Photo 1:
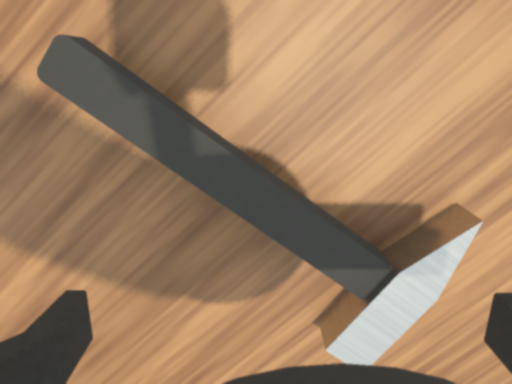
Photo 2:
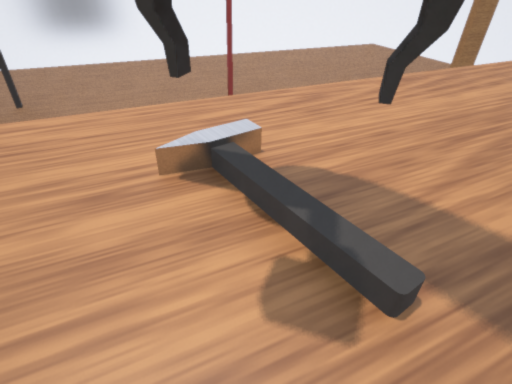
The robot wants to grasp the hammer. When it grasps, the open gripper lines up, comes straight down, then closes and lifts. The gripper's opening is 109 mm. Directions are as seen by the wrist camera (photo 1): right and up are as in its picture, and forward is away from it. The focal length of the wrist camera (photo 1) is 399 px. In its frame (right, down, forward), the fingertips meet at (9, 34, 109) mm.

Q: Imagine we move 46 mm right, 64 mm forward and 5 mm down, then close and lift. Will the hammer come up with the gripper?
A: Yes
